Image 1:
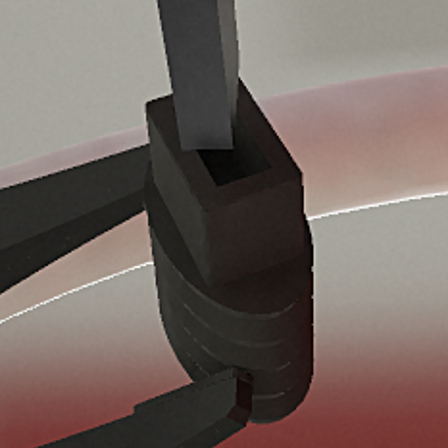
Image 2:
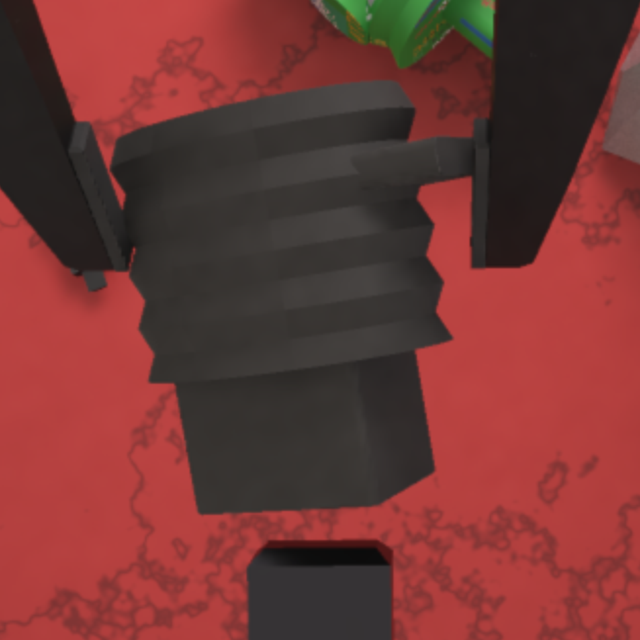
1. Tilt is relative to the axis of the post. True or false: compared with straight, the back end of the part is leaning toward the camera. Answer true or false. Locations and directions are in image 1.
true
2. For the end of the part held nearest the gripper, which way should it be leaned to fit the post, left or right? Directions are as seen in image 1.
right
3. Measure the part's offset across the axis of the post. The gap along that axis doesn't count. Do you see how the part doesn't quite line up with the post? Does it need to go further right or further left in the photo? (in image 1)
It needs to go further left.
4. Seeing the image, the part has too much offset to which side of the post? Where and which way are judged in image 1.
The right
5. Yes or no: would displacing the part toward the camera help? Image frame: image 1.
No
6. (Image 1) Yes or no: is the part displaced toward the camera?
Yes
